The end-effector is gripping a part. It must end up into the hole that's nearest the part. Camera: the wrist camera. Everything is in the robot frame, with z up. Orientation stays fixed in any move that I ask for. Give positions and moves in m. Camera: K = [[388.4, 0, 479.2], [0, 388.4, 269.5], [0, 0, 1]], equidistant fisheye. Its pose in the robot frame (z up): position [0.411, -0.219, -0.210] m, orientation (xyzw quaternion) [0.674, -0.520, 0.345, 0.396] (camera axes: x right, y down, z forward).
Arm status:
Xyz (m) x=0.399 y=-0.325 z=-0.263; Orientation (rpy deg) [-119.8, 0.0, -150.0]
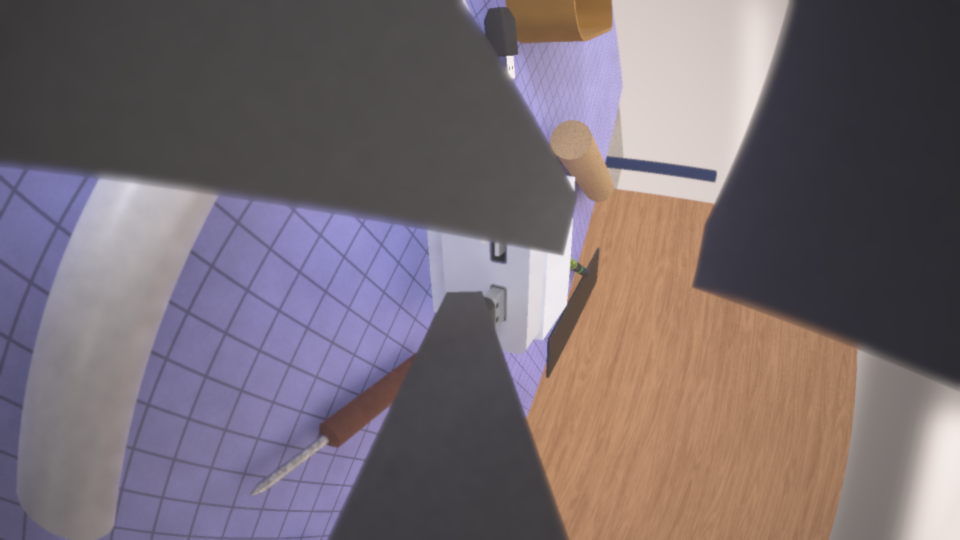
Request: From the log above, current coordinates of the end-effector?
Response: x=0.399 y=-0.325 z=-0.263
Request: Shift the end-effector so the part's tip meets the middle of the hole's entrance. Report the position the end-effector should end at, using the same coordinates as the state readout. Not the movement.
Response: x=0.399 y=-0.325 z=-0.263
